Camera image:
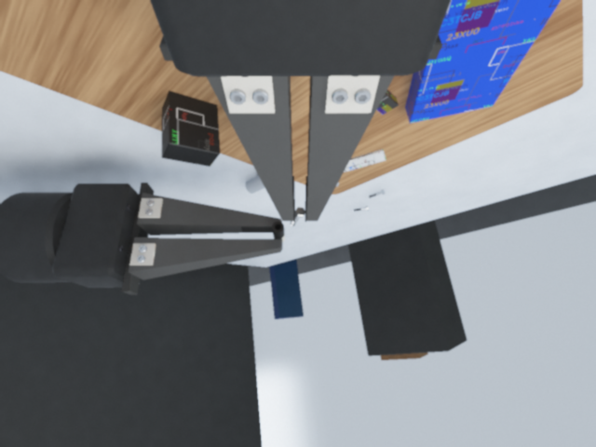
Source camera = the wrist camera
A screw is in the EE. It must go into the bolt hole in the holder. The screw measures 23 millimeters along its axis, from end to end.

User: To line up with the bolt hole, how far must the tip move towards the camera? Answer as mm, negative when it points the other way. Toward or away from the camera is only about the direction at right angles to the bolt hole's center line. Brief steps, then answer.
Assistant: Tip at (292, 224), bolt hole at (278, 226)
Gap along the axis ≈ 18.9 mm
Pushed straight in, it lands at (292, 233)
Its miss has a component of 7.3 px closer to the camera
Scale that way ≈ 1.2 px/mm
Offset = 7.3 / 1.2 = 6.1 mm
Answer: -6.1
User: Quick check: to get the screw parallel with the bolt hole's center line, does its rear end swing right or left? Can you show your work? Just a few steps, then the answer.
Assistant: Tip at (292, 224)
20 mm back along its center line: (299, 213)
If it were straight, that would be at (292, 212)
The difference has a component of 7.0 px right
At about 1.5 px/mm, that's 7.0 / 1.5 = 4.7 mm
Its rear end leans asin(4.7 / 20) = 14° that way, so its tip points left
Answer: left
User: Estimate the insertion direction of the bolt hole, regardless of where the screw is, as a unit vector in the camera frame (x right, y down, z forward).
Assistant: [-0.01, 0.37, 0.93]
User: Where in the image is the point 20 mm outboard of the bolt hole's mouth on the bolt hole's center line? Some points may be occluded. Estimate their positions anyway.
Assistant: (276, 216)
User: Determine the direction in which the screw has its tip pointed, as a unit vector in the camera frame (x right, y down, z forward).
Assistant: [-0.24, 0.36, 0.90]
